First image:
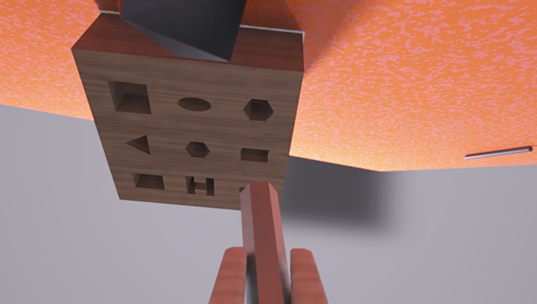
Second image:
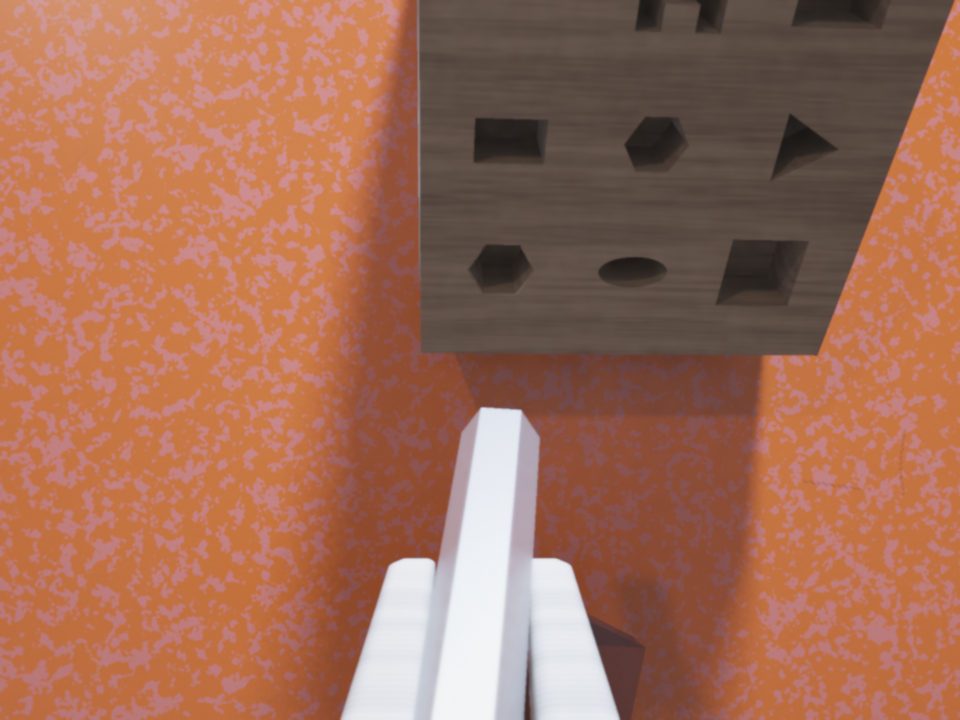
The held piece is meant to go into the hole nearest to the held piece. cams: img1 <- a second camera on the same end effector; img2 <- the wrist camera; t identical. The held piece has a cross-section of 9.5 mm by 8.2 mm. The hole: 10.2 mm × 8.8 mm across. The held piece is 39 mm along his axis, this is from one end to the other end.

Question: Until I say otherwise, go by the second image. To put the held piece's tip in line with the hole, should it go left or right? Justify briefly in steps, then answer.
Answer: Tip at (500, 435), hole at (501, 270)
Gap along the axis ≈ 35.8 mm
Pushed straight in, it lands at (485, 280)
Its miss has a component of 17.0 px left
Scale that way ≈ 6.34 px/mm
Offset = 17.0 / 6.34 = 2.7 mm
Answer: right

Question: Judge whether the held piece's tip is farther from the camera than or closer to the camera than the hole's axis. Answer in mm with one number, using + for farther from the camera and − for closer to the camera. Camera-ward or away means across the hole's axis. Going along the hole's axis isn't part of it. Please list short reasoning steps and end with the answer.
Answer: The second image: tip at (500, 435), hole at (501, 270)
The first image: tip at (258, 192), hole at (258, 110)
Let g be the gap along the axis, d the offset away from the second image's camera, and s the offset to the right in the second image
s ≈ -2.7 mm
In the second image it looks 19.6 mm out along the axis: 0.51 g + 0.86 d + 0.02 s = 19.6
In the first image it looks 20.7 mm out along the axis: 0.62 g - 0.77 d + 0.13 s = 20.7
Solving: g = 35.9 mm, d = 1.6 mm
Answer: 1.6

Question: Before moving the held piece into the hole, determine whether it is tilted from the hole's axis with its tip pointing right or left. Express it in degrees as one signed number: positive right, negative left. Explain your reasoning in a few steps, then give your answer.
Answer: Tip at (500, 435)
30 mm back along its center line: (473, 659)
If it were straight, that would be at (522, 662)
The difference has a component of 48.0 px left
At about 11.09 px/mm, that's 48.0 / 11.09 = 4.3 mm
Its rear end leans asin(4.3 / 30) = 8° that way, so its tip points right
Answer: 8

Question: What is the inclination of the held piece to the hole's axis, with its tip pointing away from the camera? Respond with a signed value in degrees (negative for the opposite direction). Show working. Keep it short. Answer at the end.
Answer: If it were straight, the held piece would be seen about 43° from end-on
It's seen about 42° from end-on
Its rear end leans 43 - 42 = 1° closer to the camera, so its tip points farther from the camera
Answer: 1
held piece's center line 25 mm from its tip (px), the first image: (268, 287)
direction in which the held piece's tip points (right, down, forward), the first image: [-0.10, -0.71, 0.70]
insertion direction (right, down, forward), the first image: [0.05, -0.70, 0.71]
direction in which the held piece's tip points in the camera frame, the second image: [0.10, -0.59, 0.80]
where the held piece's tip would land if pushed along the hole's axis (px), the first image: (265, 106)
